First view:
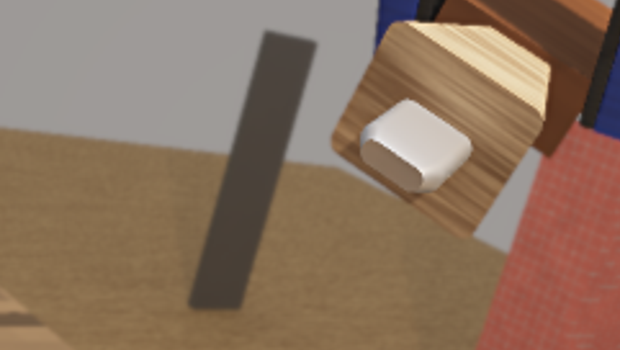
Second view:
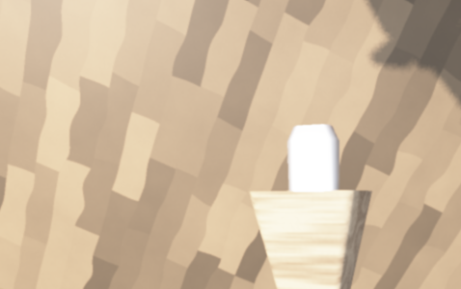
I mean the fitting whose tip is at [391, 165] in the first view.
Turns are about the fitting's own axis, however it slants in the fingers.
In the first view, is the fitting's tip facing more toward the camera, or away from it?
toward
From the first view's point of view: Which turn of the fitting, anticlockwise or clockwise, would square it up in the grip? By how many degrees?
anticlockwise, 16.0°
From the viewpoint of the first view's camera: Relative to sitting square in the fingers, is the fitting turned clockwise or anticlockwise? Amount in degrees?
clockwise, 16.0°
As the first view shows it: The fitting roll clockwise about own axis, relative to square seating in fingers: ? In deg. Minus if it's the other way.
16.0
